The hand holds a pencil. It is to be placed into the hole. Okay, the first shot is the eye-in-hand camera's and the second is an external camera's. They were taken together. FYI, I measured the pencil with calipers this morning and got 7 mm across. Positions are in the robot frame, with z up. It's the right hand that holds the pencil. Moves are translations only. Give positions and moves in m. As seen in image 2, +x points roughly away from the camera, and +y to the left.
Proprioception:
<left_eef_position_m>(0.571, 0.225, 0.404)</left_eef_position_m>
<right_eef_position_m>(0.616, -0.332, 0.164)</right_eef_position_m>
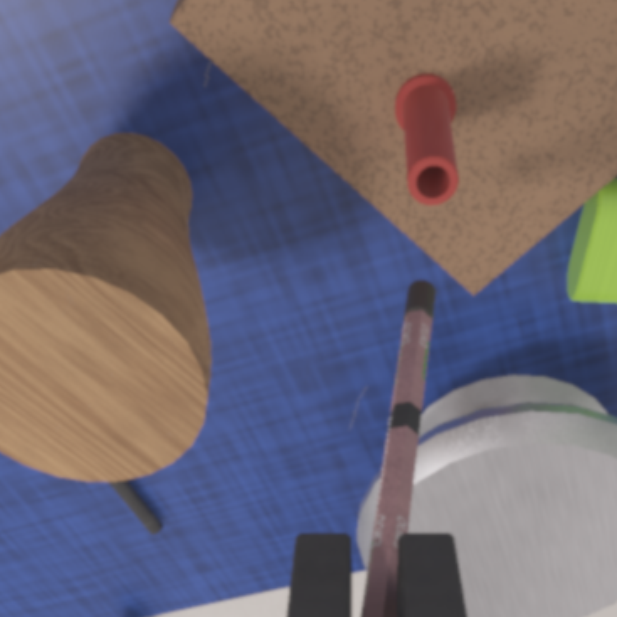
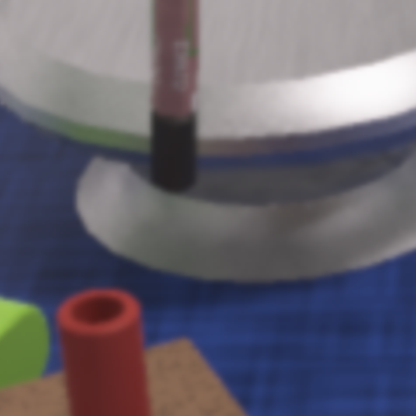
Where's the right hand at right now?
(0.616, -0.332, 0.164)
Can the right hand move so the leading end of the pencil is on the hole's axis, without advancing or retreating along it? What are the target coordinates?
(0.595, -0.322, 0.164)
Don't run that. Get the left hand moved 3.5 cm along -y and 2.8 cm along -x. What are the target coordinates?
(0.543, 0.190, 0.404)
